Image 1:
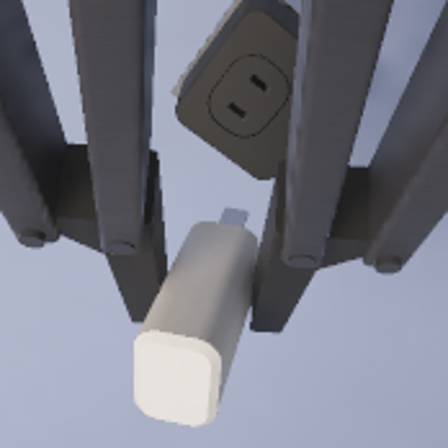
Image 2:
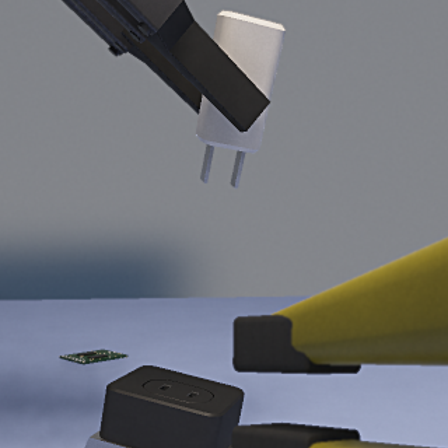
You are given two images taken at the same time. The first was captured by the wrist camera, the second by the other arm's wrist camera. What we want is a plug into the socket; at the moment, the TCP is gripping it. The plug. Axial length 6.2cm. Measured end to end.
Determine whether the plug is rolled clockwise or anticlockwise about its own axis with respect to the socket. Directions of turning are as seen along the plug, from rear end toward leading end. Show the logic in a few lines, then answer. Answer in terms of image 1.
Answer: Across its leading end, its midline runs from (223, 229) to (246, 233)
Matched to the socket, that would run from (225, 224) to (244, 239)
So it's rolled about 33° anticlockwise
=> Anticlockwise
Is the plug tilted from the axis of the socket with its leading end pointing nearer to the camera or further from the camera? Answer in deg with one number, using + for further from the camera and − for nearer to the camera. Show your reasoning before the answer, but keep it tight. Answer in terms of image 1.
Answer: If it were straight, the plug would be seen about 32° from end-on
It's seen about 32° from end-on
Its rear end leans 32 - 32 = 0°
=> 0
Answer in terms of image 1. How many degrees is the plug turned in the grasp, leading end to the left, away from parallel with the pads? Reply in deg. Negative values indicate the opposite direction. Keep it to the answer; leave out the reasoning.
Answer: -11
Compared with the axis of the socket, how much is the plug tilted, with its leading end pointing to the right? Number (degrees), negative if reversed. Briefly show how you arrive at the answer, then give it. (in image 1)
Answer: Leading end at (235, 231)
50 mm back along its center line: (188, 350)
If it were straight, that would be at (222, 358)
The difference has a component of 35.1 px to the left
At about 4.71 px/mm, that's 35.1 / 4.71 = 7.5 mm
Its rear end leans asin(7.5 / 50) = 9° that way, so its leading end points to the right
=> 9
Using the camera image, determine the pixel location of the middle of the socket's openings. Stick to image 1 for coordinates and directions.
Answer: (248, 97)
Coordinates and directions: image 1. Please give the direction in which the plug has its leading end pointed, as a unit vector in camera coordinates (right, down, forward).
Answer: [0.20, -0.62, 0.76]
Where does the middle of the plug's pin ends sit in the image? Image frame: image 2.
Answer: (218, 184)
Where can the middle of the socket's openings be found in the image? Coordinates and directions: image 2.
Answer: (178, 390)
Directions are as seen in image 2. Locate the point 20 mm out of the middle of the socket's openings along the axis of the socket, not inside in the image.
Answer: (186, 345)
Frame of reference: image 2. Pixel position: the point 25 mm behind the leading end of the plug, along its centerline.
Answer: (231, 119)
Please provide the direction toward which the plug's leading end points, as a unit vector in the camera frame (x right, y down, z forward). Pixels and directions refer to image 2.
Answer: [-0.22, 0.90, 0.37]
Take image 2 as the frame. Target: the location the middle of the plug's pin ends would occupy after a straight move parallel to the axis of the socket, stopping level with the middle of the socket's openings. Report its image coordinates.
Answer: (182, 391)
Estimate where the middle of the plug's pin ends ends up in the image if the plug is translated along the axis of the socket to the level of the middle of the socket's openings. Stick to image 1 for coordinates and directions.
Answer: (247, 102)
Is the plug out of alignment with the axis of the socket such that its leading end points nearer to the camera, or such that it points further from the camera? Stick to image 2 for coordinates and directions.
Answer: Further
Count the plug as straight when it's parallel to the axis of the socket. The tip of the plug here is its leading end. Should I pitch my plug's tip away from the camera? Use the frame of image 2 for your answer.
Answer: No.
